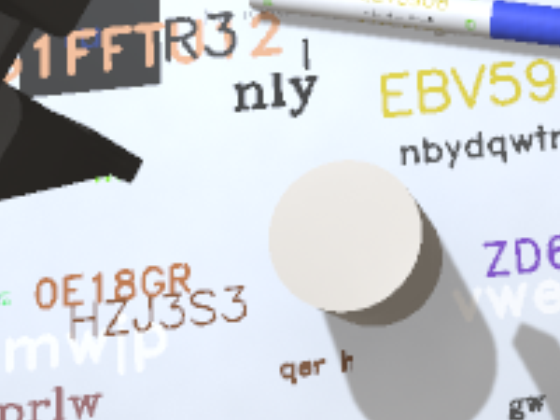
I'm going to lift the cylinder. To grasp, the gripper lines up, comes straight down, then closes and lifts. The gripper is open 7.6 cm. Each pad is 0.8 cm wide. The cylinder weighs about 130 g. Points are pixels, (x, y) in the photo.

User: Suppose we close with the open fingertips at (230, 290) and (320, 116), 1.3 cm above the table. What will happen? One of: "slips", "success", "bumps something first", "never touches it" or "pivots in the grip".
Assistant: never touches it
